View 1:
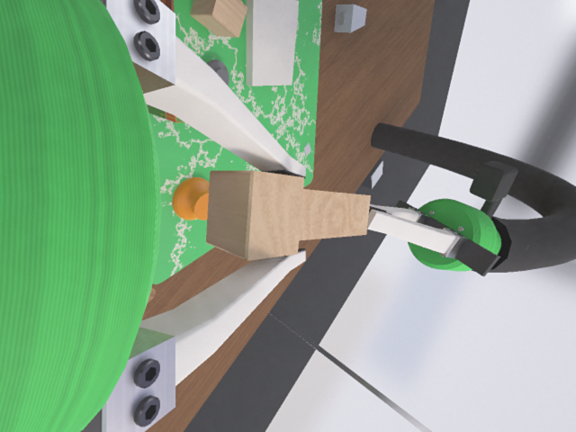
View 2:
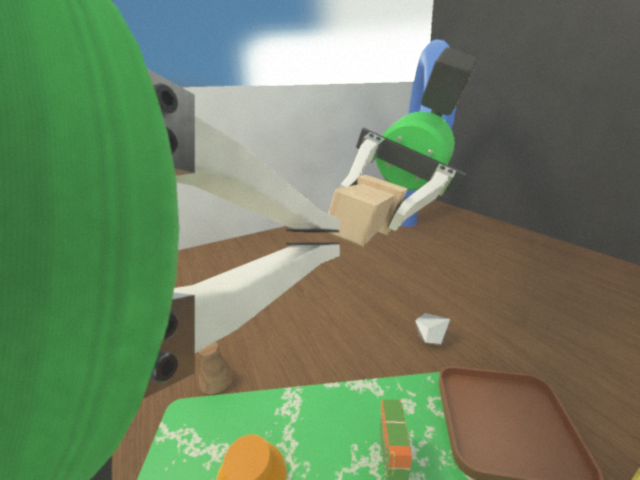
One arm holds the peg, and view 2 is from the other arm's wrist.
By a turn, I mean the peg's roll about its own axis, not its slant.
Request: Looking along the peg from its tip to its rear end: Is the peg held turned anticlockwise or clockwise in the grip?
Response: anticlockwise
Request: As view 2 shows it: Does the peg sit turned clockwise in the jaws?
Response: no
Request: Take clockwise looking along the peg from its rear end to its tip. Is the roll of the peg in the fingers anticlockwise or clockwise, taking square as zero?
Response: clockwise
